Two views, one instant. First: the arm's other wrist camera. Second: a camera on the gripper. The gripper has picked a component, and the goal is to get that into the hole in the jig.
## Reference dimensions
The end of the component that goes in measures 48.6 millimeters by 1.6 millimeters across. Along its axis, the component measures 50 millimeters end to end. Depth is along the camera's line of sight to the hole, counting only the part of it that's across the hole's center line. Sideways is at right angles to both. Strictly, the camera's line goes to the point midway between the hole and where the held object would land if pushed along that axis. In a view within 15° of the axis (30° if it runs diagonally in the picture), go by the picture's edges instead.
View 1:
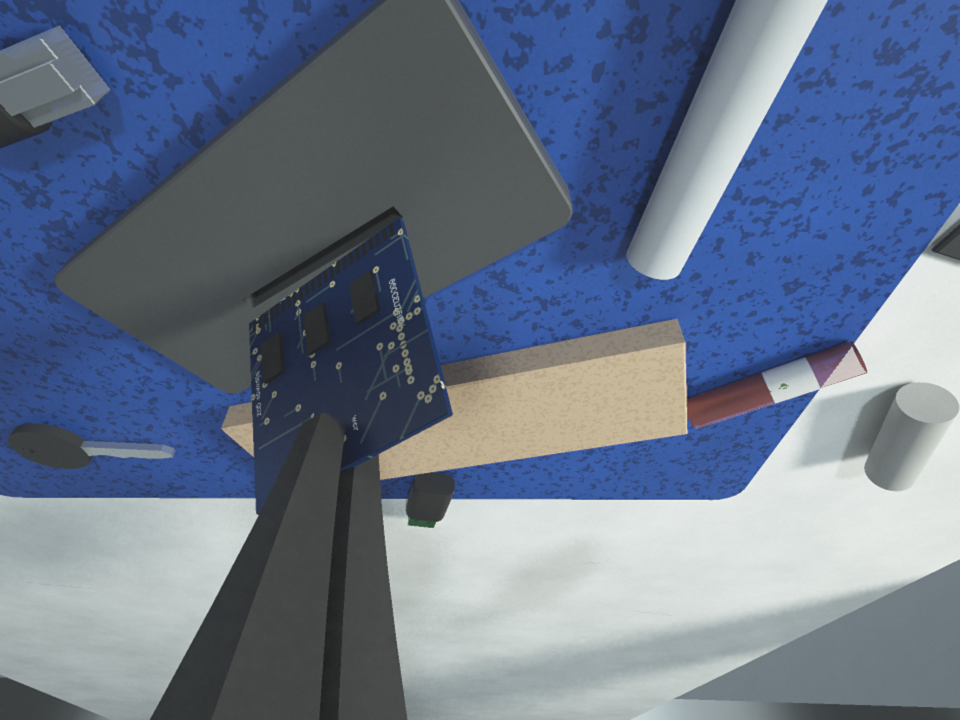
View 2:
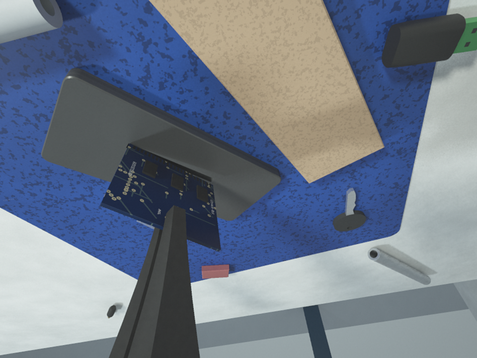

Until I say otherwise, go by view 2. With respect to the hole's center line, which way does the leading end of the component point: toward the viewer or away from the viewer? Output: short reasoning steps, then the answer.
If it were straight, the component would be seen about 46° from end-on
It's seen about 29° from end-on
Its back end leans 46 - 29 = 17° toward the viewer, so its leading end points away from the viewer
So: Away
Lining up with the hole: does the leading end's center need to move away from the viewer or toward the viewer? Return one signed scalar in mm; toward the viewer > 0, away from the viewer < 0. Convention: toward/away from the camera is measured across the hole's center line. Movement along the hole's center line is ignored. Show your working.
View 2: leading end at (173, 166), hole at (173, 164)
View 1: leading end at (321, 274), hole at (316, 261)
Let g be the gap along the axis, d the offset away from view 2's camera, and s the offset to the right in view 2
s ≈ 0.1 mm
In view 2 it looks 1.1 mm out along the axis: 0.72 g + 0.7 d = 1.1
In view 1 it looks 2.0 mm across the axis (right is positive): -0.99 d - 0.13 s = 2.0
Solving: g = 3.5 mm, d = -2.0 mm
So: -2.0
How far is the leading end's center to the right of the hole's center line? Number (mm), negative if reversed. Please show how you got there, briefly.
Leading end at (173, 166), hole at (173, 164)
Gap along the axis ≈ 3.4 mm
Pushed straight in, it lands at (174, 161)
Its miss has a component of 0.1 px to the right
Scale that way ≈ 1.9 px/mm
Offset = 0.1 / 1.9 = 0.1 mm
So: 0.1
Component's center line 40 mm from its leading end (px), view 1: (341, 423)
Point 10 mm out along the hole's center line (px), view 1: (307, 289)
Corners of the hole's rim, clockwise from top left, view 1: (241, 299), (393, 206), (403, 217), (252, 308)
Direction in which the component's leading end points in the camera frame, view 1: [-0.25, -0.82, 0.51]
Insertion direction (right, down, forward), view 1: [0.01, -0.75, 0.66]
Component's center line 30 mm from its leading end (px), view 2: (169, 199)
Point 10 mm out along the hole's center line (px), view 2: (172, 178)
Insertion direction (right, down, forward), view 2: [-0.09, -0.75, 0.65]
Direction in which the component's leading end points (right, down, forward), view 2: [-0.15, -0.52, 0.84]
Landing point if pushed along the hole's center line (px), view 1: (324, 265)
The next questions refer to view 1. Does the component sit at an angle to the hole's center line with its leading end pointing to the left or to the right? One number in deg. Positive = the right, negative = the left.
-17
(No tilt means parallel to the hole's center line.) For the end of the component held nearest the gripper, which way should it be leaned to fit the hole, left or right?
left
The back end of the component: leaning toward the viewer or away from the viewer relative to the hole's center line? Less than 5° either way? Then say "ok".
ok
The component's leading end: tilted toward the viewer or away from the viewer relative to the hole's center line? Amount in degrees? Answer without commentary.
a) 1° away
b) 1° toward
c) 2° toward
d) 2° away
c
